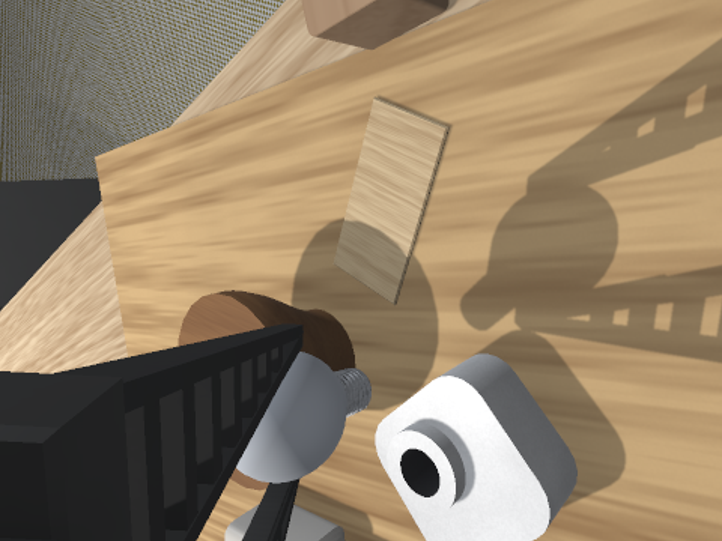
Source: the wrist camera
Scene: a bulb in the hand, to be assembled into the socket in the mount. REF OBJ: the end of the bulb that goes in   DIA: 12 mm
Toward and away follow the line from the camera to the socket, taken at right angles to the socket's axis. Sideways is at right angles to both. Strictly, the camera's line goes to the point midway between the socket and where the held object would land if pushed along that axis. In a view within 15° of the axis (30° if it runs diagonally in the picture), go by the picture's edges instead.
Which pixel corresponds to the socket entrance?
(419, 472)
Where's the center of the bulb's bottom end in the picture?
(353, 389)
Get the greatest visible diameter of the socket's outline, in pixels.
53 px
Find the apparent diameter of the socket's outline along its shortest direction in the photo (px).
34 px
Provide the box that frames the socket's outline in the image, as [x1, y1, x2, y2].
[400, 448, 439, 497]
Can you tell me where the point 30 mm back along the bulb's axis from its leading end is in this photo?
(276, 416)
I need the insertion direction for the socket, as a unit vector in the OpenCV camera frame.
[0.58, -0.12, 0.80]
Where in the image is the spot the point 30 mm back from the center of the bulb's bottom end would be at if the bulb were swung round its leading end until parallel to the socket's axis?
(259, 439)
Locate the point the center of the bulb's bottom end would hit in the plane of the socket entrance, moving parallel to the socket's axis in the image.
(375, 378)
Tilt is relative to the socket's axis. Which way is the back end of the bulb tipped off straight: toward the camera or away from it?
The back end is tipped toward the camera.
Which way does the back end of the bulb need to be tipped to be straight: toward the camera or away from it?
The back end needs to be tipped away from the camera.
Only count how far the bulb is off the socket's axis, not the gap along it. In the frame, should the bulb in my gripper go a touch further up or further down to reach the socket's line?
down
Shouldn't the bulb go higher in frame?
No
